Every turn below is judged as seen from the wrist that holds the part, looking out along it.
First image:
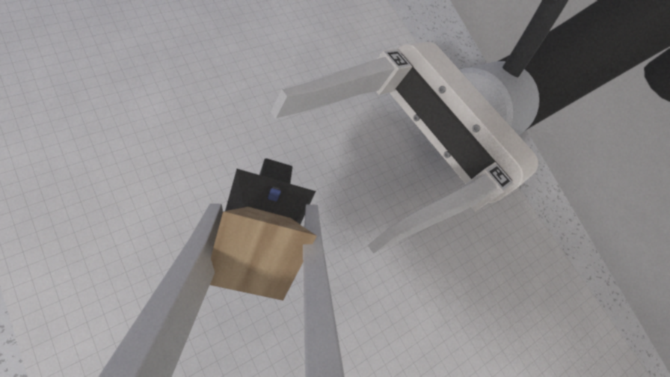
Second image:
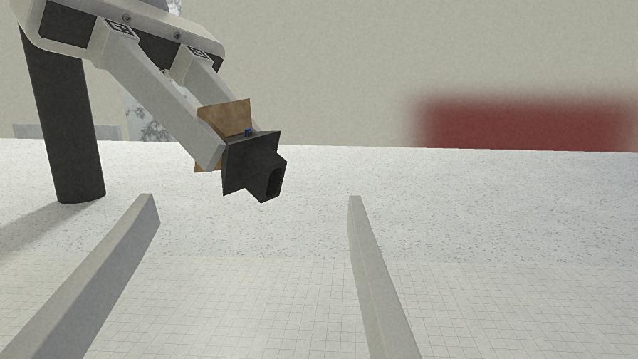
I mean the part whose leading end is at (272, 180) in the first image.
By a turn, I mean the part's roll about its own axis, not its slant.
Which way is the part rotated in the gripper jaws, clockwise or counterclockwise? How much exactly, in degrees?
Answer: 20° clockwise

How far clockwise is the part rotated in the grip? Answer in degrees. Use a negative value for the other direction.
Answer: 20

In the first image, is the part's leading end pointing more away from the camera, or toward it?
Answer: away
